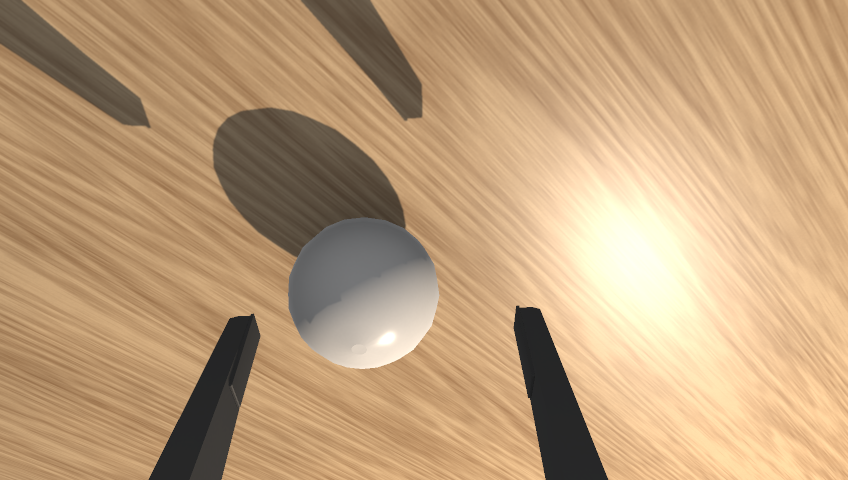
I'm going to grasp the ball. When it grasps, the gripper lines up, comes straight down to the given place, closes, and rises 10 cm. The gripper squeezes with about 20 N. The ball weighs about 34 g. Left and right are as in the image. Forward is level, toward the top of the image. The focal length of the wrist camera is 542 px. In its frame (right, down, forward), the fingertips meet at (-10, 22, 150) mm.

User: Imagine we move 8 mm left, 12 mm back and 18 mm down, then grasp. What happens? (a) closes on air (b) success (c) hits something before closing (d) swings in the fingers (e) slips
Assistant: b
